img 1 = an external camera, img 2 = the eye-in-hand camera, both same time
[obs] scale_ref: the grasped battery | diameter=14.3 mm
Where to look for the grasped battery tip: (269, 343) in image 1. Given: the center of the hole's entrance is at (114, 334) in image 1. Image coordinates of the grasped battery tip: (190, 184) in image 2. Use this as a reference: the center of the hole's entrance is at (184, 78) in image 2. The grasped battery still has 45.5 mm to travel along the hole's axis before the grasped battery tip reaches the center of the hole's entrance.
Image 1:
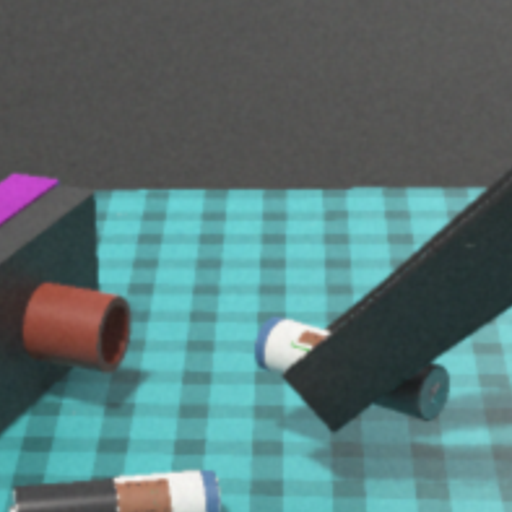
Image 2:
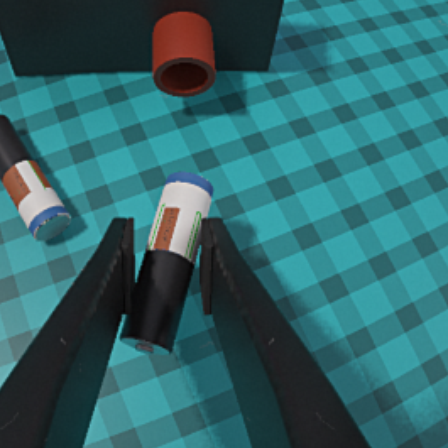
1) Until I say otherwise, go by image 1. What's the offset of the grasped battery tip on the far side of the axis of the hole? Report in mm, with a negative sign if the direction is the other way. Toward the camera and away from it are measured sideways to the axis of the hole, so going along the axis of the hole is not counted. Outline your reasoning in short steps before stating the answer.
Image 1: tip at (269, 343), hole at (114, 334)
Image 2: tip at (190, 184), hole at (184, 78)
Let g be the gap along the axis, d the offset away from image 1's camera, and s the offset downward in image 1
s ≈ -5.0 mm
In image 1 it looks 40.4 mm out along the axis: 0.91 g + 0.41 d = 40.4
In image 2 it looks 0.5 mm across the axis (right is positive): 0.86 d - 0.51 s = 0.5
Solving: g = 45.5 mm, d = -2.4 mm
Final answer: -2.4
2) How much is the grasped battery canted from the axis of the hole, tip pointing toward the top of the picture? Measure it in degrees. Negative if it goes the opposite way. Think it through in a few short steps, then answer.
Tip at (269, 343)
50 mm back along its center line: (434, 393)
If it were straight, that would be at (458, 376)
The difference has a component of 20.9 px toward the bottom of the picture
At about 4.05 px/mm, that's 20.9 / 4.05 = 5.2 mm
Its rear end leans asin(5.2 / 50) = 6° that way, so its tip points toward the top of the picture
Final answer: +6
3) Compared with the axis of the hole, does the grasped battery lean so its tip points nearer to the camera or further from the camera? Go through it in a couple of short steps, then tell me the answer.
If it were straight, the grasped battery would be seen about 70° from end-on
It's seen about 56° from end-on
Its rear end leans 70 - 56 = 14° nearer to the camera, so its tip points further from the camera
Final answer: Further
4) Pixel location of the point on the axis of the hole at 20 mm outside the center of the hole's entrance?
(181, 346)
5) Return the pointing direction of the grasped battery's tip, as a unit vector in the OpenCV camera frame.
[-0.69, -0.19, 0.70]
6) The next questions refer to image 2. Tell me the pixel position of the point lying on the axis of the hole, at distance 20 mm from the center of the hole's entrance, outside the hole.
(186, 124)
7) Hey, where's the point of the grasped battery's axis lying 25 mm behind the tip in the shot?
(169, 260)
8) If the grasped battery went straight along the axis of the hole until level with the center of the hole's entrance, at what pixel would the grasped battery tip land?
(185, 67)
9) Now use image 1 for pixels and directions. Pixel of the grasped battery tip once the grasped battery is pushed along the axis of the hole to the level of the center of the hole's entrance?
(113, 315)
